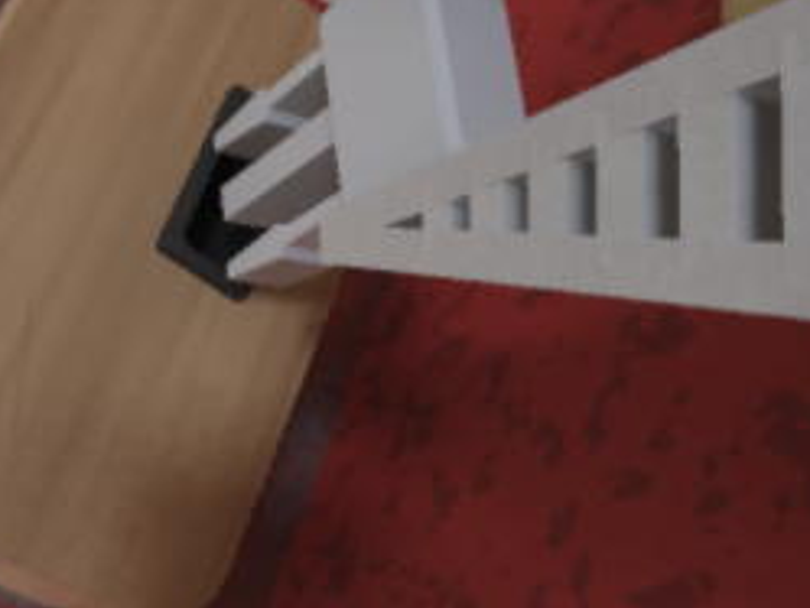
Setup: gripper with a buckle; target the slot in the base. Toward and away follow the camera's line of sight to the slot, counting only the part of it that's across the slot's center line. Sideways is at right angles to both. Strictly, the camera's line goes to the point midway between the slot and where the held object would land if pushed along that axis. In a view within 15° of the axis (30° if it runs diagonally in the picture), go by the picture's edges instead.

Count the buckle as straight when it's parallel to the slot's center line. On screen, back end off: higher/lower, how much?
Higher, 4°
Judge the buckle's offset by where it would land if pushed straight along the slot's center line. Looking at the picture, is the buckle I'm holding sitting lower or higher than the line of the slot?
lower
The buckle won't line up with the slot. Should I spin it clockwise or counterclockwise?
Spin it 26° clockwise.
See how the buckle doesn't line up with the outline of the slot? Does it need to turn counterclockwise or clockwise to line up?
clockwise
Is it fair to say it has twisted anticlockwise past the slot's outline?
Yes
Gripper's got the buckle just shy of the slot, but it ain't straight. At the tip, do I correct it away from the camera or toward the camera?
Away
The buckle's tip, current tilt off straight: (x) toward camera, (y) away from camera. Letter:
x
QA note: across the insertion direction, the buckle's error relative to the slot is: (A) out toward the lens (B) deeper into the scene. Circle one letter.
A
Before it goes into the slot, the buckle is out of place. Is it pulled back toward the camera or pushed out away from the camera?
Pulled back
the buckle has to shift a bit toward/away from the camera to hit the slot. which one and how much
away, 2 mm
